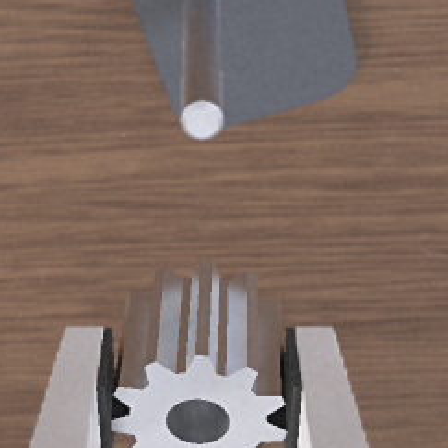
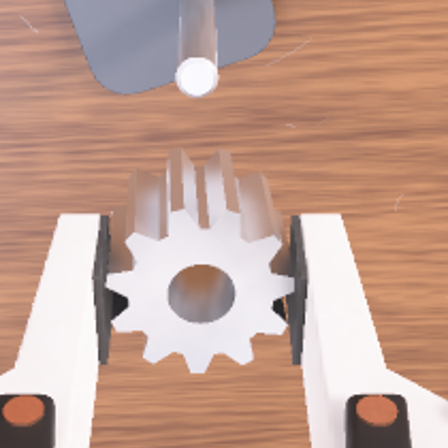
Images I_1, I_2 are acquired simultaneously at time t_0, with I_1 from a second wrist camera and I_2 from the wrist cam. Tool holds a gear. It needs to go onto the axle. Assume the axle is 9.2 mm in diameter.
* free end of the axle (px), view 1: (202, 123)
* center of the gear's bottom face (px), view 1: (202, 325)
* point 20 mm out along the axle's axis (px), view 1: (202, 173)
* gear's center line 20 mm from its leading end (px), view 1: (198, 411)
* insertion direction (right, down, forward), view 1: [0.00, -0.71, 0.71]
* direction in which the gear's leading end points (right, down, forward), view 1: [0.04, -0.71, 0.71]
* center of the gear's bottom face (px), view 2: (196, 225)
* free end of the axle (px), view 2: (197, 79)
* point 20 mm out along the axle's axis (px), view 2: (196, 111)
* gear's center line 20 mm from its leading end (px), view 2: (200, 286)
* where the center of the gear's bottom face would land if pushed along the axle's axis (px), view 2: (197, 86)
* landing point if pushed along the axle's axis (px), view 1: (202, 116)
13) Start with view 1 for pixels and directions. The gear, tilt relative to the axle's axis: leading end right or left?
right
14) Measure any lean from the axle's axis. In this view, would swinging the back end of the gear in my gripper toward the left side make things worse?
Yes
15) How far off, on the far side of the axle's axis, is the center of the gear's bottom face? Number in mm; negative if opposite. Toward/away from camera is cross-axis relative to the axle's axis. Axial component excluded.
-1.5
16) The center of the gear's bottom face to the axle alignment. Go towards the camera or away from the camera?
away
